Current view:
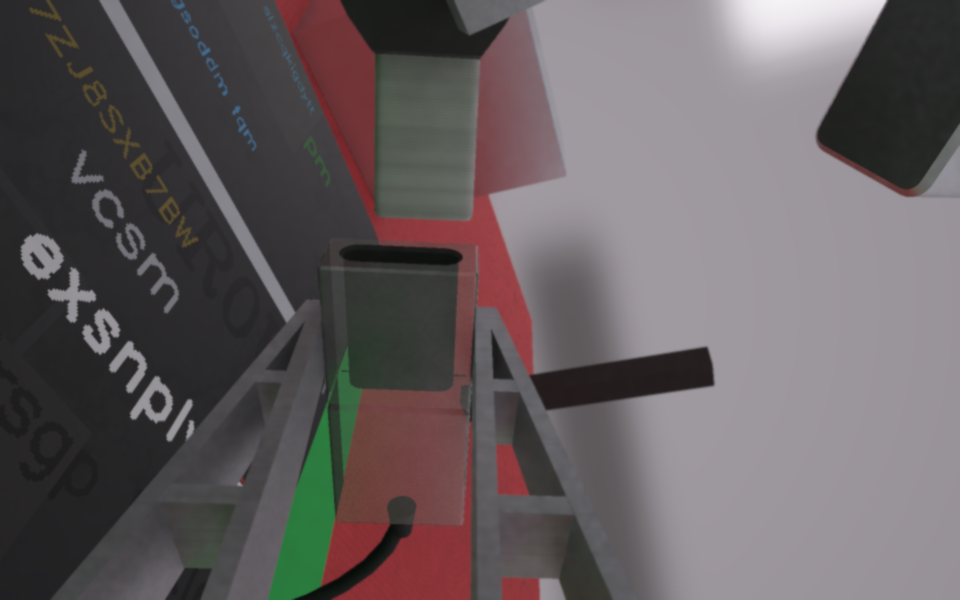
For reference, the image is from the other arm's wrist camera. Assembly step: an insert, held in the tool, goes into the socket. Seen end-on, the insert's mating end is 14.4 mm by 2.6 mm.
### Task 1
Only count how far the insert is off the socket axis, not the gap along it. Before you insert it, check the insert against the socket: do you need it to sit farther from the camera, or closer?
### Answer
Closer
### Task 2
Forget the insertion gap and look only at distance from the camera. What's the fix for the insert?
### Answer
Move it toward the camera.
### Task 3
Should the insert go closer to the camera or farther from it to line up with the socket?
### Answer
Closer
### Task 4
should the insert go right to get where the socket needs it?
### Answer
no
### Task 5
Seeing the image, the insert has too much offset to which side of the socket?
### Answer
The right
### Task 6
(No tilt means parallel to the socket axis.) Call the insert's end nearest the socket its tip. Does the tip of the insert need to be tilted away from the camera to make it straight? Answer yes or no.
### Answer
yes
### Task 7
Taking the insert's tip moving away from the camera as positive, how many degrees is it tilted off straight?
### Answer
-13°
